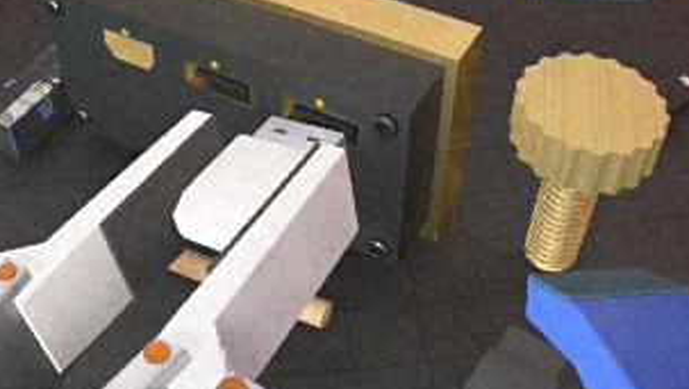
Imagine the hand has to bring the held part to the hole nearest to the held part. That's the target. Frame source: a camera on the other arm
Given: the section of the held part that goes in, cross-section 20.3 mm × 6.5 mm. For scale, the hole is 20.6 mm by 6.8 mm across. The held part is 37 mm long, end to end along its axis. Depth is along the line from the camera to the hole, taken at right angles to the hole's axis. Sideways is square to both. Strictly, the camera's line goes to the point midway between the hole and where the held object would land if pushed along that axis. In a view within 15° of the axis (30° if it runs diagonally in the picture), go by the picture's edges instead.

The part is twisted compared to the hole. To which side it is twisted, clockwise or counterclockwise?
Counterclockwise
